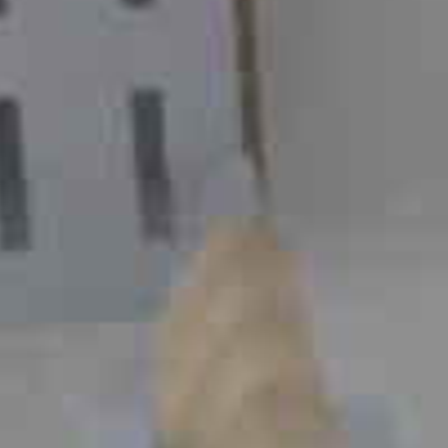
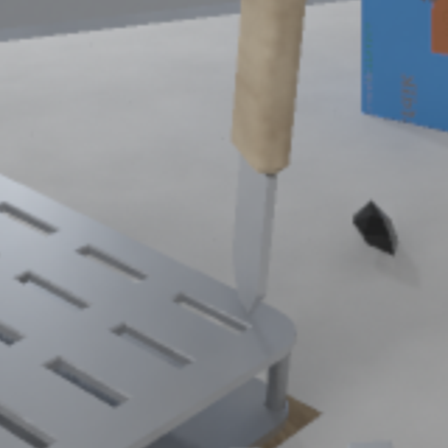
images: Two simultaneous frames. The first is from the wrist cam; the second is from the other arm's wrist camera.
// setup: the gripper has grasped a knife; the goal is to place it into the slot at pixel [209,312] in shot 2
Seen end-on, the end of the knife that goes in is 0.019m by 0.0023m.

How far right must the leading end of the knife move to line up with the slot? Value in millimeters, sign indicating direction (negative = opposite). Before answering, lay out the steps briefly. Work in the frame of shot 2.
Tip at (245, 305), slot at (209, 312)
Gap along the axis ≈ 1.0 mm
Pushed straight in, it lands at (245, 309)
Its miss has a component of 35.4 px right
Scale that way ≈ 4.28 px/mm
Offset = 35.4 / 4.28 = 8.3 mm
=> -8.3
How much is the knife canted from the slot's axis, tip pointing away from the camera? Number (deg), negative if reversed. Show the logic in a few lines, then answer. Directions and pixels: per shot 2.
If it were straight, the knife would be seen about 58° from end-on
It's seen about 61° from end-on
Its tail end leans 61 - 58 = 3° away from the camera, so its tip points towards the camera
=> -3
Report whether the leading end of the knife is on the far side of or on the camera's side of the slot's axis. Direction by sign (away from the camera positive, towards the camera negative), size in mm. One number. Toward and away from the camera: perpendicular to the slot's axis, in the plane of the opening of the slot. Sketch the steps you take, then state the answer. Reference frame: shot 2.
Shot 2: tip at (245, 305), slot at (209, 312)
Shot 1: tip at (207, 201), slot at (152, 167)
Let g be the gap along the axis, d the offset away from shot 2's camera, and s the offset to the right in shot 2
s ≈ 8.3 mm
In shot 2 it looks 2.0 mm out along the axis: 0.85 g + 0.53 d - 0.01 s = 2.0
In shot 1 it looks 3.4 mm out along the axis: 0.27 g - 0.76 d + 0.59 s = 3.4
Solving: g = 1.0 mm, d = 2.3 mm
=> 2.3
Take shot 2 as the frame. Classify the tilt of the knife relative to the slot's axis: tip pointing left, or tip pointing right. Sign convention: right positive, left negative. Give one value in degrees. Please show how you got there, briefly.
Tip at (245, 305)
50 mm back along its center line: (263, 103)
If it were straight, that would be at (259, 106)
The difference has a component of 4.5 px right
At about 4.68 px/mm, that's 4.5 / 4.68 = 1.0 mm
Its tail end leans asin(1.0 / 50) = 1° that way, so its tip points left
=> -1
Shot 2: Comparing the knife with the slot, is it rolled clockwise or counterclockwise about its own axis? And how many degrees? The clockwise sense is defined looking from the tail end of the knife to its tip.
32 deg clockwise
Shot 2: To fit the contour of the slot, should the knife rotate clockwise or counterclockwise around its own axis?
counterclockwise
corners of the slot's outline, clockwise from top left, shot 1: (129, 92), (161, 90), (174, 240), (142, 242)
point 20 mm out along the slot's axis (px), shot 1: (145, 211)
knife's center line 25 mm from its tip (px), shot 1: (215, 258)
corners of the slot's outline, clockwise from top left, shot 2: (170, 298), (183, 292), (250, 326), (237, 333)
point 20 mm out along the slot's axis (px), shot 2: (213, 237)
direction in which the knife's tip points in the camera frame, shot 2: [-0.12, 0.88, 0.46]
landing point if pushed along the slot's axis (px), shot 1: (207, 198)
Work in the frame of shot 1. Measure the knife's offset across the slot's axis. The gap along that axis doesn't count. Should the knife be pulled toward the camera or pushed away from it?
pulled
